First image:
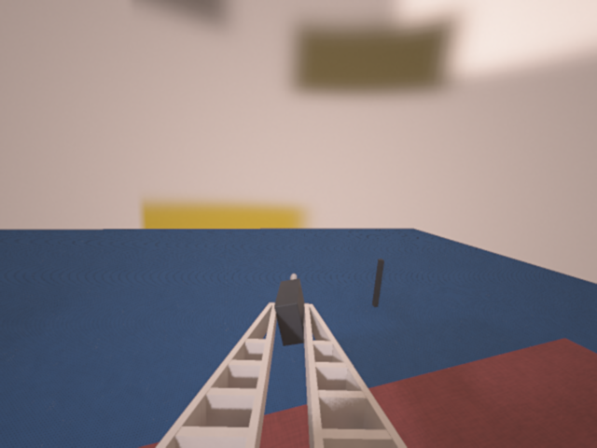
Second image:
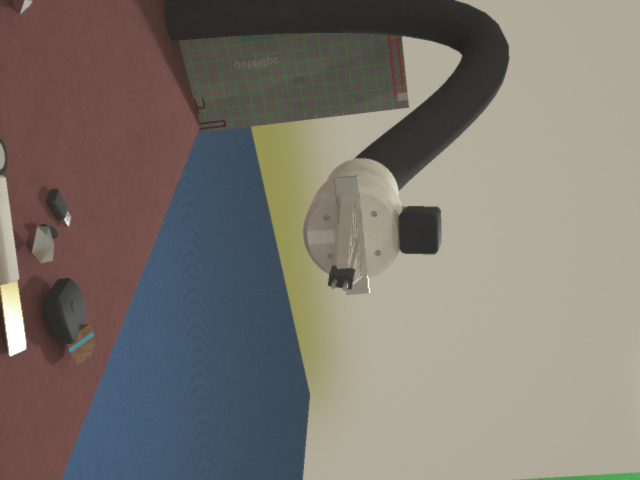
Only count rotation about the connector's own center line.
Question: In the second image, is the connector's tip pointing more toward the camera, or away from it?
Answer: toward

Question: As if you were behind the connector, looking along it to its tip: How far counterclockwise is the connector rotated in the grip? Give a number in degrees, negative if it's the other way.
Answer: +14

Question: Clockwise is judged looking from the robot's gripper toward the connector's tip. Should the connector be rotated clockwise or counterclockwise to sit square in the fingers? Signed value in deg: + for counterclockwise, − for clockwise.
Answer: -14

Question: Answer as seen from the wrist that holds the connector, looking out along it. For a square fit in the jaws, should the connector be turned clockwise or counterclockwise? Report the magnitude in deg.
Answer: clockwise, 14°
